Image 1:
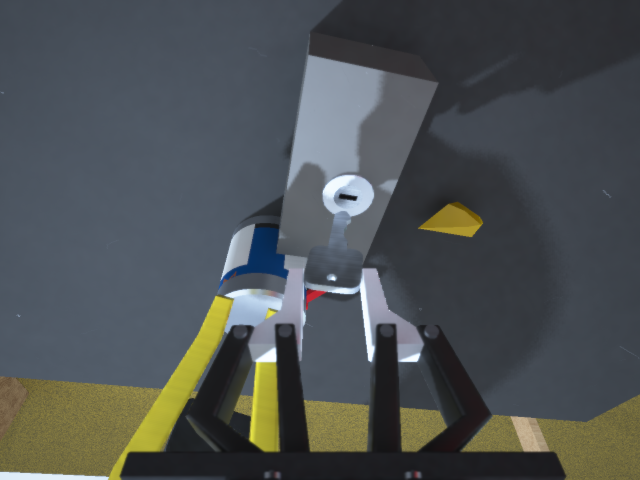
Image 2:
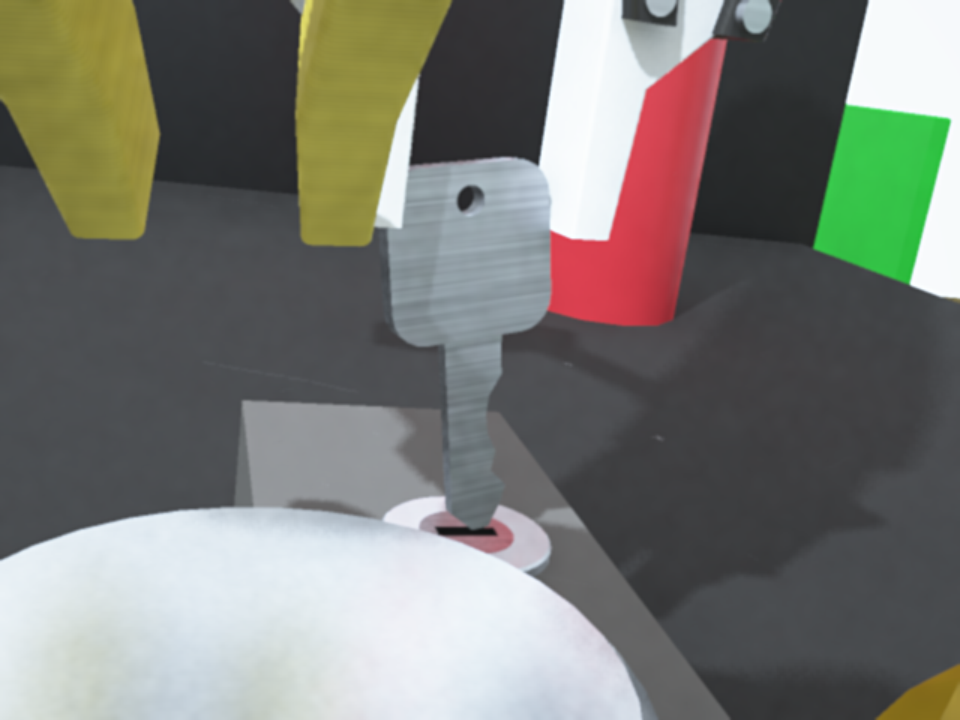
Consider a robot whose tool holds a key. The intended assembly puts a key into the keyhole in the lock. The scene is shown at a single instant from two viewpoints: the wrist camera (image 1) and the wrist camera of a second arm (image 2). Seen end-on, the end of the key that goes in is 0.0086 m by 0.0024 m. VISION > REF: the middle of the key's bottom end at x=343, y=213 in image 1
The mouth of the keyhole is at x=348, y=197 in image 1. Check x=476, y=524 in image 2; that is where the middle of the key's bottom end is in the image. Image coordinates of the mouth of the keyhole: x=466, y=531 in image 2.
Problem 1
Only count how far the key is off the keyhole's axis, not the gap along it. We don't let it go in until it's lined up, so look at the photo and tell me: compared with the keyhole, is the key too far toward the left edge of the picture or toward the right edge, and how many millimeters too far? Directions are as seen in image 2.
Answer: Toward the right edge, 1 mm
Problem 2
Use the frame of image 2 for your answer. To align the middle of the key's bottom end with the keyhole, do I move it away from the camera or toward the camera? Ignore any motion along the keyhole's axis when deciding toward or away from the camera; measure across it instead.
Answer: away
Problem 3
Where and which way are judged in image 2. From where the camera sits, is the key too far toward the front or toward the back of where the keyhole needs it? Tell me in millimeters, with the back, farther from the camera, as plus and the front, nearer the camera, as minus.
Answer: -7 mm
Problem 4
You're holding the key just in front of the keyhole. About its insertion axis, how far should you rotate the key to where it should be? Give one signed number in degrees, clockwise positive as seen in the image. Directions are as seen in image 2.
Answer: +11°
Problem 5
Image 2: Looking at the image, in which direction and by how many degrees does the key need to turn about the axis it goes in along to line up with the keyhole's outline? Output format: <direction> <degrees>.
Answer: clockwise 11
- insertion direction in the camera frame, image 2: [-0.13, 0.95, 0.27]
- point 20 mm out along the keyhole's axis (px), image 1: x=350, y=223
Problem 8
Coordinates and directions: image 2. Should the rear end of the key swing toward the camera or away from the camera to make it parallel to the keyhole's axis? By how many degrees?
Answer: 2° away
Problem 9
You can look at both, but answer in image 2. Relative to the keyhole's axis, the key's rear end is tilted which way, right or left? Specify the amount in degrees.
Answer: 9° left
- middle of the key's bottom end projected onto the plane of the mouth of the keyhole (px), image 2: x=472, y=552
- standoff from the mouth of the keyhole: 4 mm
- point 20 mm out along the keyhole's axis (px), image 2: x=484, y=407
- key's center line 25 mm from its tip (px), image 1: x=338, y=245
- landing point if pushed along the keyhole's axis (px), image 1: x=343, y=207
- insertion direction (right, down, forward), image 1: [0.00, -0.68, 0.73]
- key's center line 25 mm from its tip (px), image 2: x=471, y=358
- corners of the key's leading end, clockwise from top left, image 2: x=465, y=523, x=481, y=519, x=488, y=525, x=472, y=529
